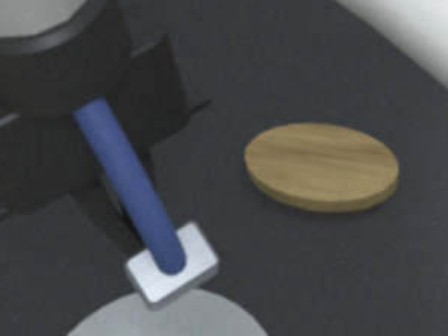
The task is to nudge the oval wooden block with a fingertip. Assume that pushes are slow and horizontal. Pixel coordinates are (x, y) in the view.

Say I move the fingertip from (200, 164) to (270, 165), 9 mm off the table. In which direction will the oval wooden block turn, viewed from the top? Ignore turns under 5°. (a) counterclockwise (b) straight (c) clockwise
b

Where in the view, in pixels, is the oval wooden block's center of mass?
(321, 166)

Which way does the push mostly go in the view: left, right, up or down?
right
